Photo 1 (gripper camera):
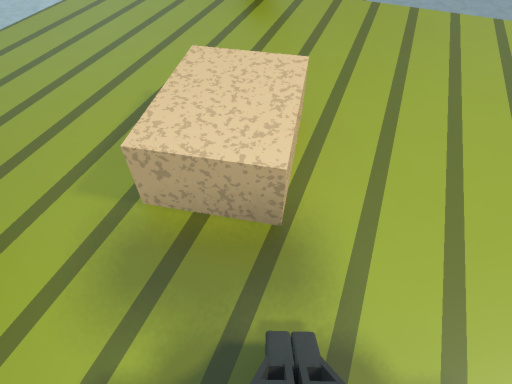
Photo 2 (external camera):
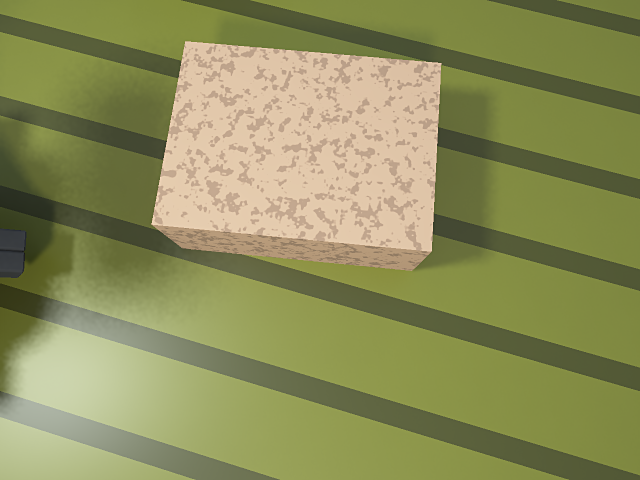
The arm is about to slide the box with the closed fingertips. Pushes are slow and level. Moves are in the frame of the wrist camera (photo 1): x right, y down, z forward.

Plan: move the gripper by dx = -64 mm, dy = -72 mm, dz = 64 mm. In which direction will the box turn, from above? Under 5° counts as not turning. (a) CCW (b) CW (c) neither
b
